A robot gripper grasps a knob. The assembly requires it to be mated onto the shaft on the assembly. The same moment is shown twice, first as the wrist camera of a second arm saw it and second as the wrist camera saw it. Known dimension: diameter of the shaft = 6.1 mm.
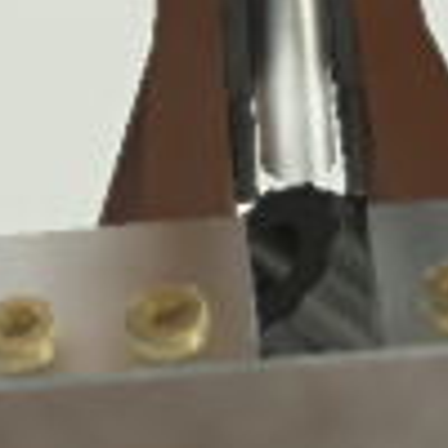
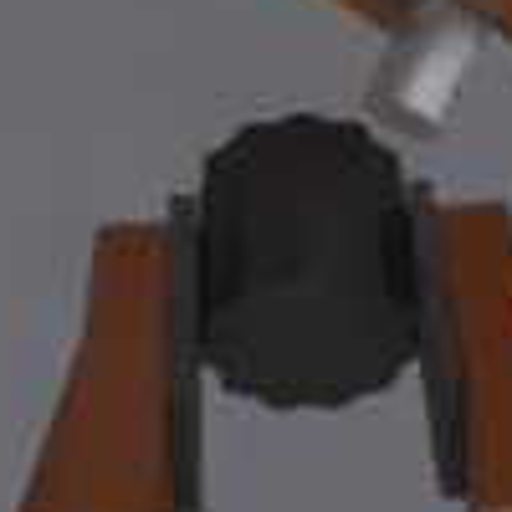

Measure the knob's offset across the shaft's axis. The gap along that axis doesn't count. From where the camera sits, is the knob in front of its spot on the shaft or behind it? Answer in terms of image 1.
in front
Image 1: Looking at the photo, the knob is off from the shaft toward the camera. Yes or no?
Yes
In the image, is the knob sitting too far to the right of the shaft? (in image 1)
No
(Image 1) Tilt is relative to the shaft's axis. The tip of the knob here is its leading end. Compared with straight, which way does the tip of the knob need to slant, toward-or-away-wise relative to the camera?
Away from the camera
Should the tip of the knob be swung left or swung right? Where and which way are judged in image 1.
It should be swung right.
